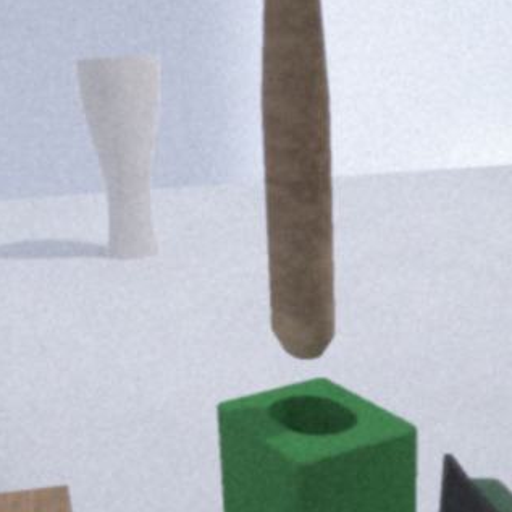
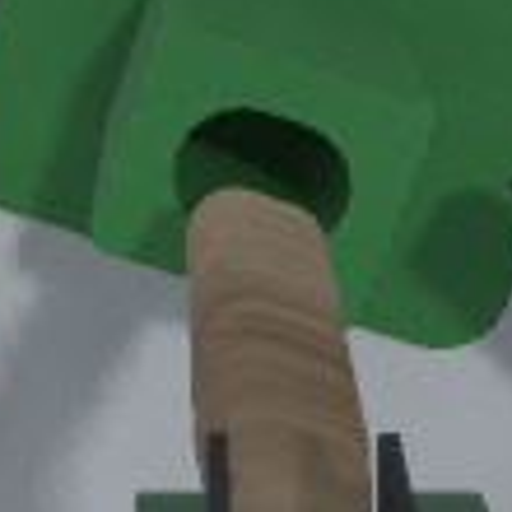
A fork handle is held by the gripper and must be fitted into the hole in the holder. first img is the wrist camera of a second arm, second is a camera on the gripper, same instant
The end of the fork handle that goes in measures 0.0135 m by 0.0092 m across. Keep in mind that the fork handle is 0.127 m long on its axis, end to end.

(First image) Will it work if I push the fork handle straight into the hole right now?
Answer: Yes. It's lined up and straight, so push it straight in.
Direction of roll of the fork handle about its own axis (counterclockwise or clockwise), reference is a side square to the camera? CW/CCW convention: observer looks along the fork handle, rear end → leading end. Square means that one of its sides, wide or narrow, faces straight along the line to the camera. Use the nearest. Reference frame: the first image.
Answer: Counterclockwise
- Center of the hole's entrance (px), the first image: [311, 414]
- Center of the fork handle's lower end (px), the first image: [303, 351]
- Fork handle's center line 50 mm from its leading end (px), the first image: [293, 66]
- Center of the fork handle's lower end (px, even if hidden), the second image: [254, 226]
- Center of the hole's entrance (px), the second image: [262, 180]
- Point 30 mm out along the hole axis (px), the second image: [271, 290]
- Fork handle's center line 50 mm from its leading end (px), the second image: [286, 482]
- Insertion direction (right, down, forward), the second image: [0.00, -0.24, 0.97]
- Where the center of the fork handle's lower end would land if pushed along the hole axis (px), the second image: [251, 185]
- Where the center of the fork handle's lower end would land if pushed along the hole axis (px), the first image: [305, 413]
